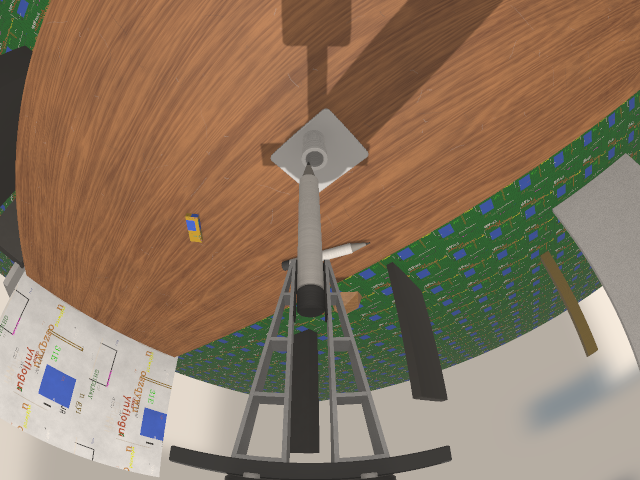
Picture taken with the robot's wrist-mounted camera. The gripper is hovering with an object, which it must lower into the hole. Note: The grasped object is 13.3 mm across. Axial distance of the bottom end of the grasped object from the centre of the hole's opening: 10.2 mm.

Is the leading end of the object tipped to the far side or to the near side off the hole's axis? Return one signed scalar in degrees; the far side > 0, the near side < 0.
-5
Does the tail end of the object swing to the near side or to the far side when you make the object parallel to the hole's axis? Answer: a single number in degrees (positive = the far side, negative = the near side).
-5
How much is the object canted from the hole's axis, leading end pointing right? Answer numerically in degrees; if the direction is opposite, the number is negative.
0
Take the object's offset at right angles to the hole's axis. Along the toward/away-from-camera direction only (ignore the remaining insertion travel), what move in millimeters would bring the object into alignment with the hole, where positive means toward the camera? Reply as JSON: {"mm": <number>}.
{"mm": -3.1}
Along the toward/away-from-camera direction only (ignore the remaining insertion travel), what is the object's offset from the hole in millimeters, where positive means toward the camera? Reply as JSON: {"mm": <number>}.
{"mm": 3.1}
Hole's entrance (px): [314, 159]
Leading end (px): [308, 162]
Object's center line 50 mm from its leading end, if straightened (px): [308, 201]
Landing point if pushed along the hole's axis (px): [308, 156]
